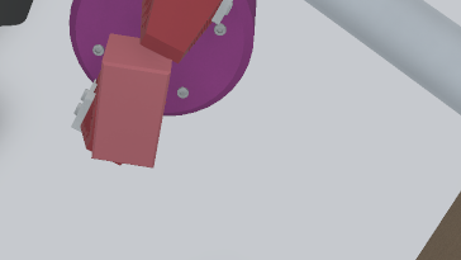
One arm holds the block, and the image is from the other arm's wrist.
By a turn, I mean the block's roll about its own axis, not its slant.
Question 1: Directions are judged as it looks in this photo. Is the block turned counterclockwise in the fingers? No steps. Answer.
Yes
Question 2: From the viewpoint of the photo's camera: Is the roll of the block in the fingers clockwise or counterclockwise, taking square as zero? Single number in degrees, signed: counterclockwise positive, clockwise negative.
+17
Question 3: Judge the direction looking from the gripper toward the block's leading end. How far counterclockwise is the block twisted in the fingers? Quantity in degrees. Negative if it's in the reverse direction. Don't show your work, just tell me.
-17
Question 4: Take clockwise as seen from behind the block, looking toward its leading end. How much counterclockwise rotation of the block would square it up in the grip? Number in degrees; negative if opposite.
+17
